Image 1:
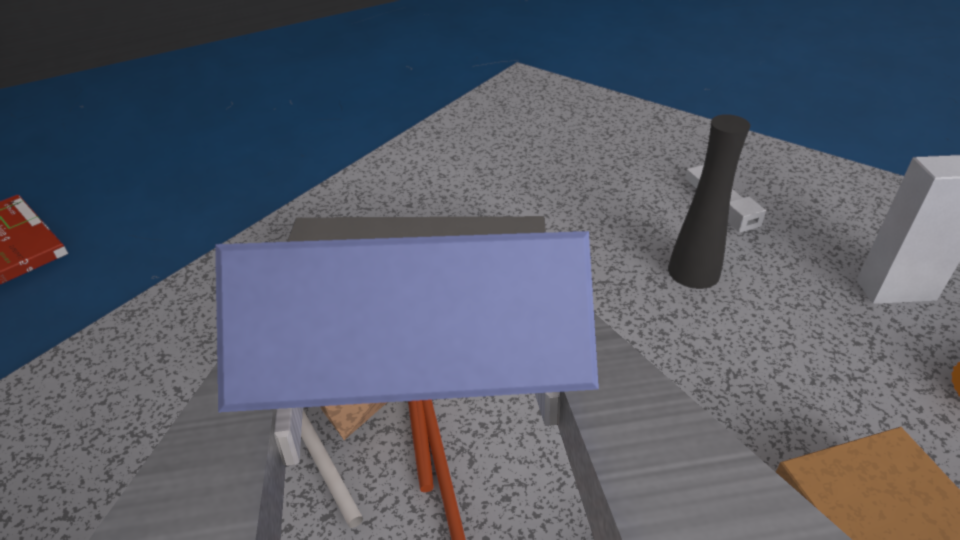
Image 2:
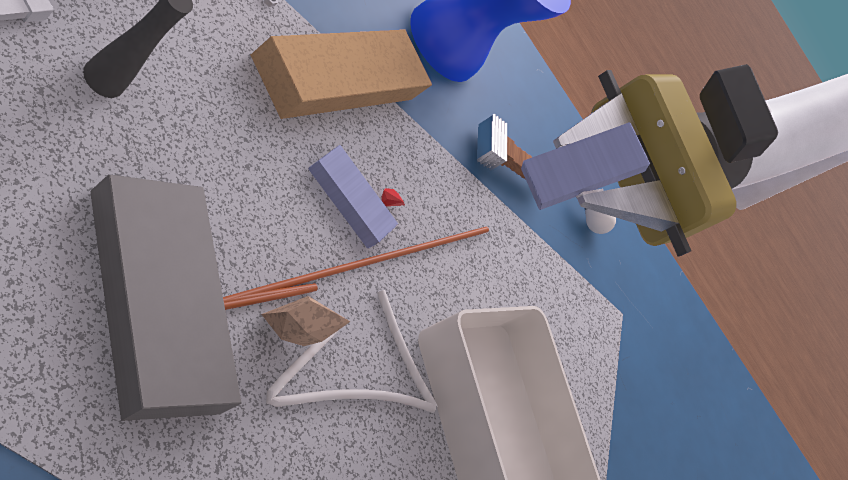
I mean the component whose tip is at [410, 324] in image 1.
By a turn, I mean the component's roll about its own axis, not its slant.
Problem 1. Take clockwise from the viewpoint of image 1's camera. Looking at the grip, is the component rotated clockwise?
Yes

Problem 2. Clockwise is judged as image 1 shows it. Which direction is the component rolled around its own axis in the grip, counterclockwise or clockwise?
Clockwise

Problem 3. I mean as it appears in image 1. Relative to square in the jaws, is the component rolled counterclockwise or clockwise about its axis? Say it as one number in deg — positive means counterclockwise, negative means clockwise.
-5

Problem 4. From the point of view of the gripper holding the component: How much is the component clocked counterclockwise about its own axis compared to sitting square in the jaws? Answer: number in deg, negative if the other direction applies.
-5
